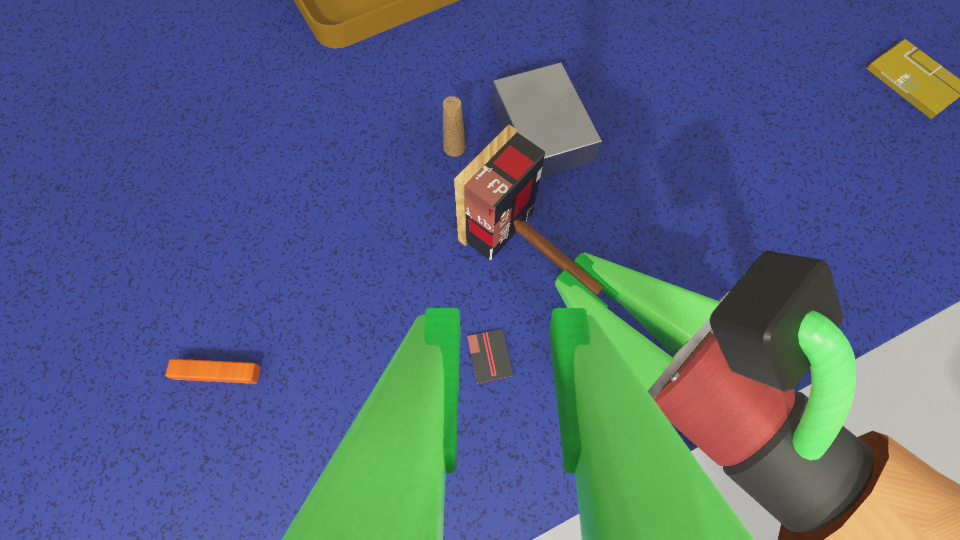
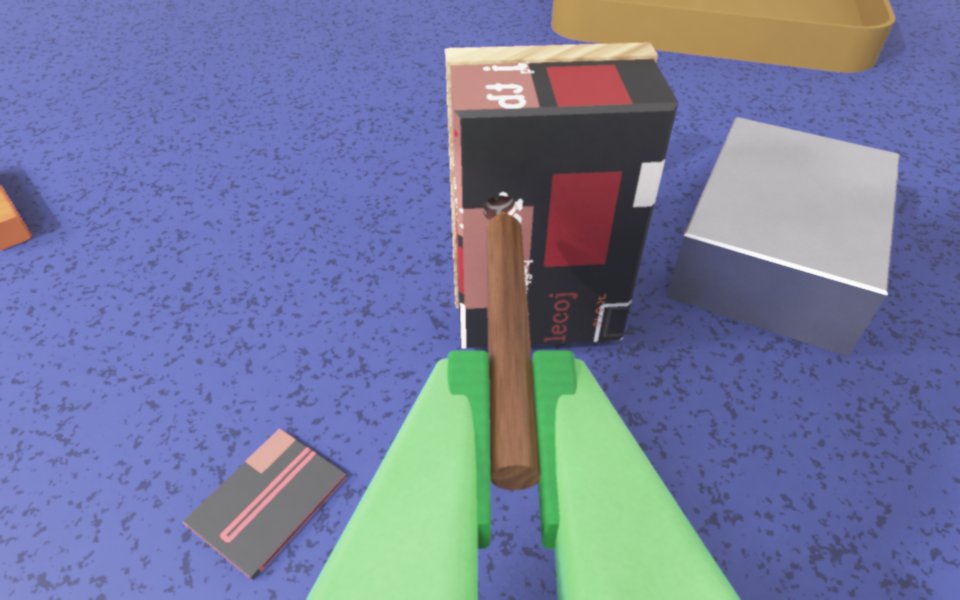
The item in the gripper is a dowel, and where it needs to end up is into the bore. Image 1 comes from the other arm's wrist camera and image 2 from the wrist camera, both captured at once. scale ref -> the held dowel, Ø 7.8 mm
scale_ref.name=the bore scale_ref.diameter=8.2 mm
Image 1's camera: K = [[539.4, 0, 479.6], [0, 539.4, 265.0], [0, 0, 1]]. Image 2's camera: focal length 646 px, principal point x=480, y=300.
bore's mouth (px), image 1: x=503, y=216
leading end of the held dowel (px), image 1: x=514, y=221
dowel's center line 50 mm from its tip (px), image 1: x=578, y=275
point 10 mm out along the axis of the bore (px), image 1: x=516, y=226
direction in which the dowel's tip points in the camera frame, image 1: [-0.72, -0.64, 0.26]
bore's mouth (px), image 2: x=499, y=209
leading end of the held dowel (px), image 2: x=503, y=215
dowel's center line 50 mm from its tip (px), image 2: x=511, y=397
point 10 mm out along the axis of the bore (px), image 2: x=503, y=235
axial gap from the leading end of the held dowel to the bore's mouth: 9 mm
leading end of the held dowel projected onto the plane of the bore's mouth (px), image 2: x=499, y=192
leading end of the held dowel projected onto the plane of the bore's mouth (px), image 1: x=503, y=213
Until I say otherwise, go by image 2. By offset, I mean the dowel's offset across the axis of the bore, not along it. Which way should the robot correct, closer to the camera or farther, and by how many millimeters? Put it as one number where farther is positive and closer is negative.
+5 mm
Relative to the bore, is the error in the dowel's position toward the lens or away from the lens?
Toward the lens
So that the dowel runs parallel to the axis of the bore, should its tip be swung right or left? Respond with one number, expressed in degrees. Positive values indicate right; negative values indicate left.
-4
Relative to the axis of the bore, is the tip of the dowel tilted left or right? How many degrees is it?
right, 4 deg
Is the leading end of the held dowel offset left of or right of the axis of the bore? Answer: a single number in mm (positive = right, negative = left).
1
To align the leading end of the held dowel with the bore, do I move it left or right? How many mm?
left, 1 mm
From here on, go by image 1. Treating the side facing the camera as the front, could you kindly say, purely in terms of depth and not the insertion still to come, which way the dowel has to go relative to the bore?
Toward the back
